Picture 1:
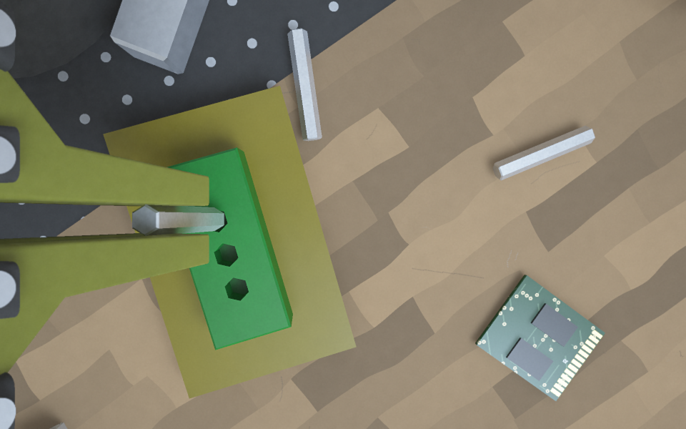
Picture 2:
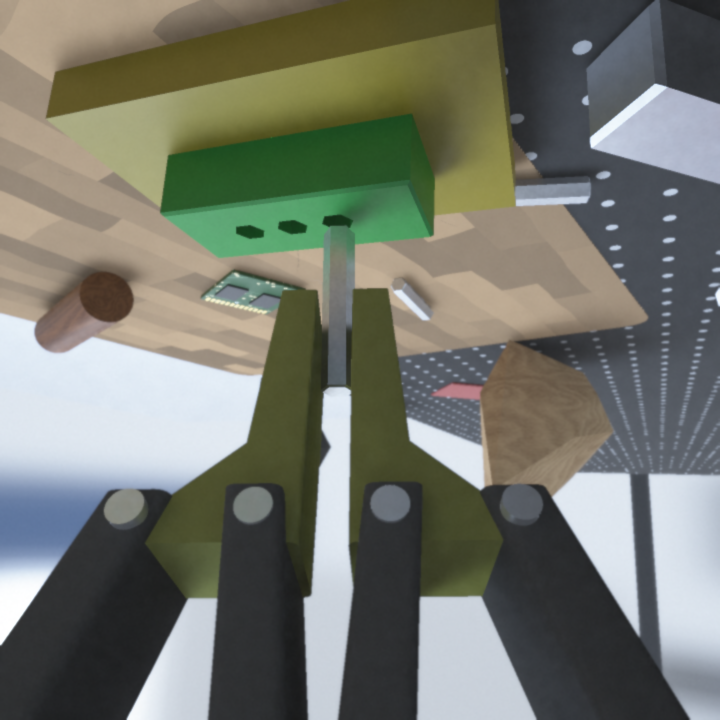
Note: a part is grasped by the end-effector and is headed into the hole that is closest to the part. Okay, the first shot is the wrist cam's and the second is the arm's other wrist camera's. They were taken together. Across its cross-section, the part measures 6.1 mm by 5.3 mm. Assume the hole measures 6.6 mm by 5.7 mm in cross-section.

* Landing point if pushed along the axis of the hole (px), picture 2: (340, 222)
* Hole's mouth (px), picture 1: (215, 220)
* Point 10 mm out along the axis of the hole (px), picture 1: (206, 223)
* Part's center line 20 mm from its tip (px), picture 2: (338, 323)
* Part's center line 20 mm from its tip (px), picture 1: (178, 219)
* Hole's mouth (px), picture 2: (337, 222)
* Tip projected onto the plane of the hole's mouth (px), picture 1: (216, 218)
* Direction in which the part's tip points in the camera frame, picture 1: [0.11, 0.00, 0.99]
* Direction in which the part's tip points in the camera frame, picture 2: [-0.01, -0.91, 0.40]
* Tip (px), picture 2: (339, 232)
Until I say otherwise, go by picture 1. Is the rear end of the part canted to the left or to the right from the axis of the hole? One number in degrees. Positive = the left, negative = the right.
10
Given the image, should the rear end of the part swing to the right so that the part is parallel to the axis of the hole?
Yes
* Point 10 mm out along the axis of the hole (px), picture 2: (334, 269)
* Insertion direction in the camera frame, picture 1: [-0.07, -0.06, 1.00]
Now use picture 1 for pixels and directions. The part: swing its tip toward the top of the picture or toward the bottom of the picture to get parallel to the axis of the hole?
Up
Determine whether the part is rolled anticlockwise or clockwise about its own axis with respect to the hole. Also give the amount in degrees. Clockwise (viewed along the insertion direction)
16° clockwise
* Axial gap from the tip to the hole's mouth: 2.1 mm
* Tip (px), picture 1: (214, 219)
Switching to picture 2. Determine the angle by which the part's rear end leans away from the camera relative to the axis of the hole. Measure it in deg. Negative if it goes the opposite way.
-11
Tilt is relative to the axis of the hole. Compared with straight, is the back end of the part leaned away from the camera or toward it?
Toward the camera
